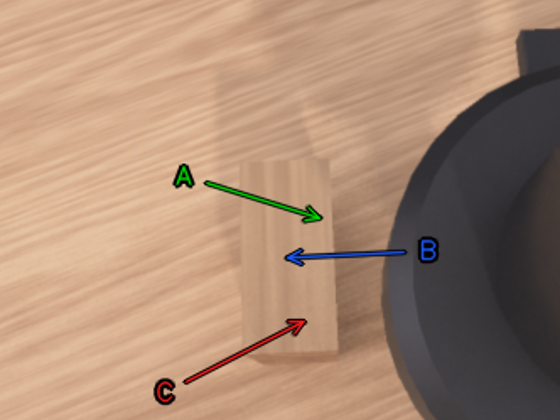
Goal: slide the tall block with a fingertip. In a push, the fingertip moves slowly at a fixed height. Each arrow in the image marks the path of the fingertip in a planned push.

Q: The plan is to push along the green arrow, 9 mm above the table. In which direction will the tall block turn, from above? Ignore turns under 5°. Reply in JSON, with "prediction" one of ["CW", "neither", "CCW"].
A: {"prediction": "CW"}

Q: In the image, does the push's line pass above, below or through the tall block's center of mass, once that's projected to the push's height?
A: Above it

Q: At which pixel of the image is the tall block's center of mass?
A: (293, 271)

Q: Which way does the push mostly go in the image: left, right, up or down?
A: right

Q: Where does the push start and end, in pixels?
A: From (206, 182) to (319, 218)
